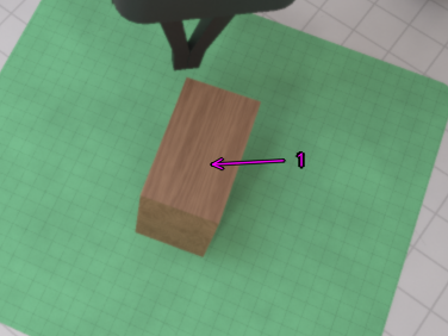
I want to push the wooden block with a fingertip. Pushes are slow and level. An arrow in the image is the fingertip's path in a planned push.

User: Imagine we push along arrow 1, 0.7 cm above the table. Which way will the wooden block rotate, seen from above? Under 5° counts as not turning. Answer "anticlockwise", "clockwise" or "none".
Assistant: anticlockwise
